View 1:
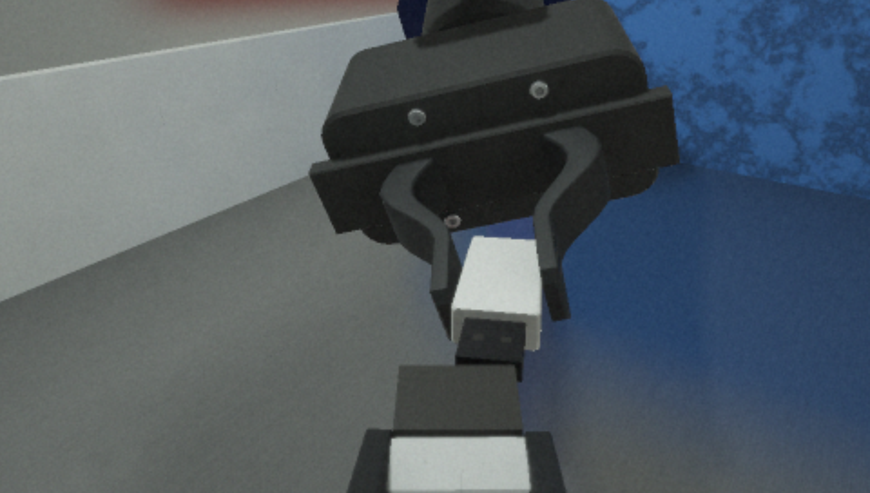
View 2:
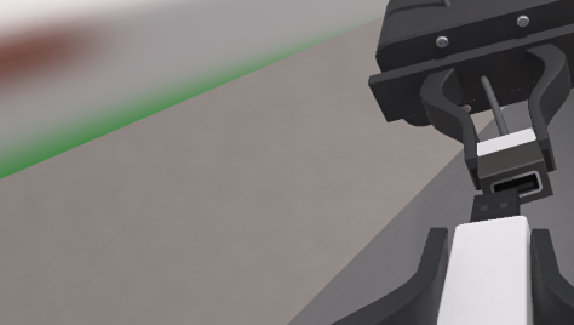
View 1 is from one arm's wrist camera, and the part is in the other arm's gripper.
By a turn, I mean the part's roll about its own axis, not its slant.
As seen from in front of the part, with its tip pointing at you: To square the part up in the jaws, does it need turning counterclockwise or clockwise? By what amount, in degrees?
14° counterclockwise
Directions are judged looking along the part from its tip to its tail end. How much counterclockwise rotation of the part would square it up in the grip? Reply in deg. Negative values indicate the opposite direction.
14
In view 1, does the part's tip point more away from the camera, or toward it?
Toward
